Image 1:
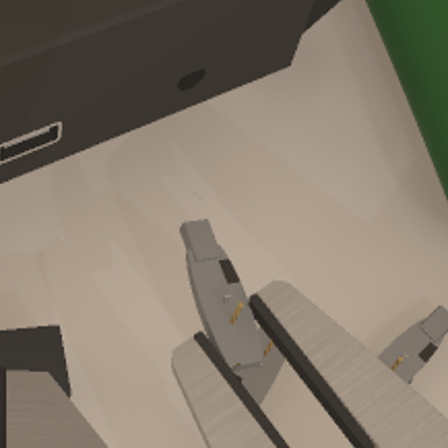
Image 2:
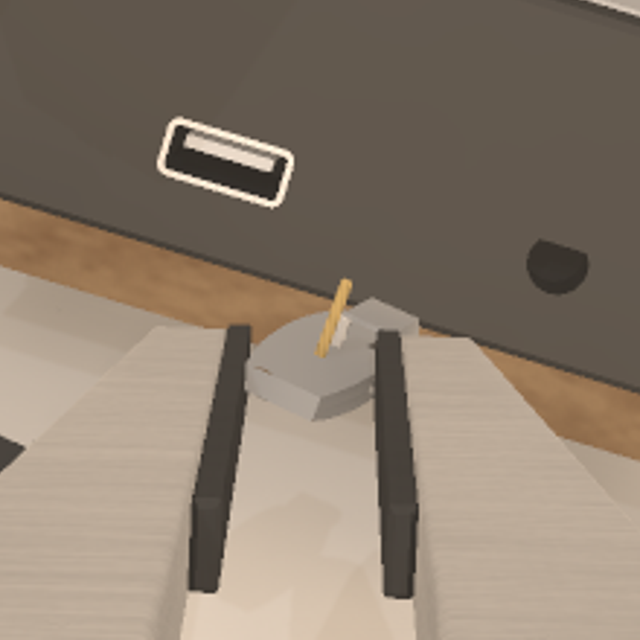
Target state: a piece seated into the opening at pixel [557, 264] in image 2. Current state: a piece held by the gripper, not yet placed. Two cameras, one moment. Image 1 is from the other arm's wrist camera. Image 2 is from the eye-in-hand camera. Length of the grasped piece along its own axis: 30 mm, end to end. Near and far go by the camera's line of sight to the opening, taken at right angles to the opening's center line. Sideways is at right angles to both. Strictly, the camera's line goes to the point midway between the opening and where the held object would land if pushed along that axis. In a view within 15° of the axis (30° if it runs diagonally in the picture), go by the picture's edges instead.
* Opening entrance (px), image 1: [191, 78]

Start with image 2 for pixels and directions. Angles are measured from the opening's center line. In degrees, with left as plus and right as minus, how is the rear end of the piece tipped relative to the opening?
+14°
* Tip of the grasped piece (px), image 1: [193, 225]
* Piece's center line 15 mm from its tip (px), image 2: [339, 355]
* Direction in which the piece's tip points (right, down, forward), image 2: [0.25, 0.04, 0.97]
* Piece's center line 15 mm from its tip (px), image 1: [218, 294]

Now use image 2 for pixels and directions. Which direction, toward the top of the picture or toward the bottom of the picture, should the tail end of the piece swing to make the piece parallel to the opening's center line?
Down

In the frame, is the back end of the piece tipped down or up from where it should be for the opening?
up
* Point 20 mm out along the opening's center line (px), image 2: [571, 316]

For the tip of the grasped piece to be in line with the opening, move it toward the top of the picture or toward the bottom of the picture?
Down

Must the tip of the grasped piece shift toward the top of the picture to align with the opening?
No
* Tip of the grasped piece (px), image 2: [389, 324]
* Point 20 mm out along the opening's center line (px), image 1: [247, 152]
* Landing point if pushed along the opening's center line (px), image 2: [397, 250]
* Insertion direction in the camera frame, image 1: [-0.48, -0.73, 0.49]
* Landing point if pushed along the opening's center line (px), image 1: [118, 118]
